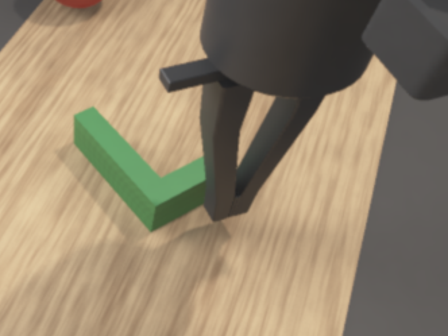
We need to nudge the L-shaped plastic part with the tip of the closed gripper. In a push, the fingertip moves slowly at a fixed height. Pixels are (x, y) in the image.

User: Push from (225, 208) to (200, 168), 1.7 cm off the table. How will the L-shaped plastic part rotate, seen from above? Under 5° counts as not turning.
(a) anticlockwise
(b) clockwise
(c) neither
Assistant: a
